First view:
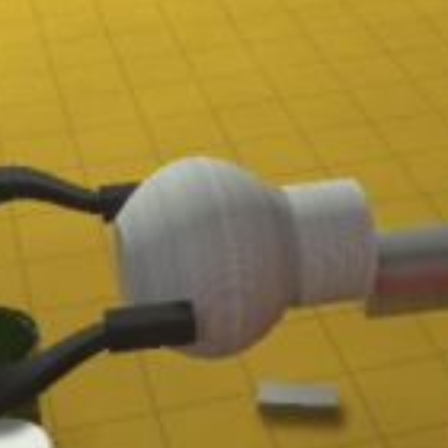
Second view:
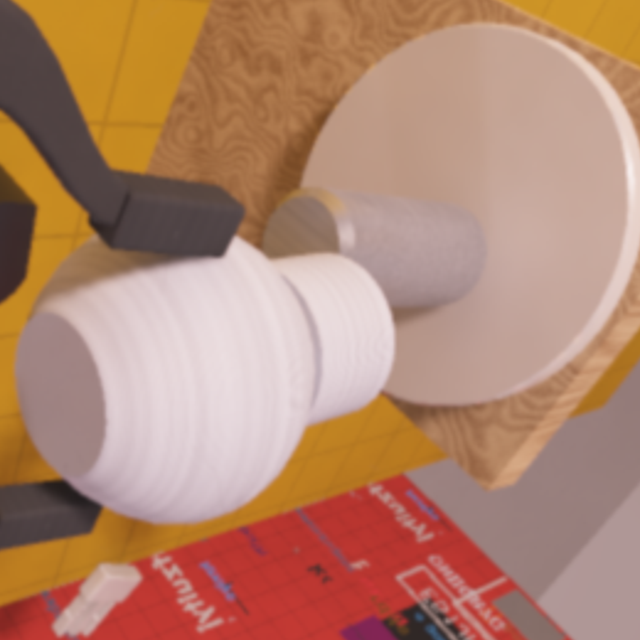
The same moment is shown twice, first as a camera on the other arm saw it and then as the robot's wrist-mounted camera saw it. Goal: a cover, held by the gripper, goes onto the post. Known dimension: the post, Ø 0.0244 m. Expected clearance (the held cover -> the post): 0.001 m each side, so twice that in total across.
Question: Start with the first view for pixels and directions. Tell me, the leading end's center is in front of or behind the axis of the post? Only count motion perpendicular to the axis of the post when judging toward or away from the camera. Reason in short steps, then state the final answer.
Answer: The first view: leading end at (356, 239), post at (358, 276)
The second view: leading end at (327, 334), post at (299, 247)
Let g be the gap along the axis, d the offset away from the first view's camera, and s the offset downward in the first view
s ≈ -9.9 mm
In the first view it looks -0.4 mm out along the axis: 0.98 g + 0.21 d = -0.4
In the second view it looks 16.2 mm across the axis (down is positive): -1.0 d + 0.1 s = 16.2
Solving: g = 3.3 mm, d = -17.2 mm
Answer: In front
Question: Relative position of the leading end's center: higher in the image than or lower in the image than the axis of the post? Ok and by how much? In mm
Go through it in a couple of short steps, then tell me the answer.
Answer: Leading end at (356, 239), post at (358, 276)
Gap along the axis ≈ 3.2 mm
Pushed straight on, it lands at (368, 237)
Its miss has a component of 37.3 px toward the top of the picture
Scale that way ≈ 3.76 px/mm
Offset = 37.3 / 3.76 = 9.9 mm
Answer: 9.9 mm higher
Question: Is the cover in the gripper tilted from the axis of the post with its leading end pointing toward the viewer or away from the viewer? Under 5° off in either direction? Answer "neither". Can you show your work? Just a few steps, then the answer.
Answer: If it were straight, the cover would be seen about 78° from end-on
It's seen about 71° from end-on
Its back end leans 78 - 71 = 7° toward the viewer, so its leading end points away from the viewer
Answer: Away
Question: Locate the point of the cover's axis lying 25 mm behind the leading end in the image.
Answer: (264, 252)
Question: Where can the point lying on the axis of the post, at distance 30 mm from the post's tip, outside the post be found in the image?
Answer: (252, 289)
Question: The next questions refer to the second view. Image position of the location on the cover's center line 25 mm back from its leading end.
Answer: (233, 355)
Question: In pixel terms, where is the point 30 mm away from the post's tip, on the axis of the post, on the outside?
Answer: (188, 242)
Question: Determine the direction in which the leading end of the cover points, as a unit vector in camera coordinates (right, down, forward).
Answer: [0.78, -0.19, 0.60]
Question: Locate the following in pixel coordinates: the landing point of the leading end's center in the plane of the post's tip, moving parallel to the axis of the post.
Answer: (337, 334)
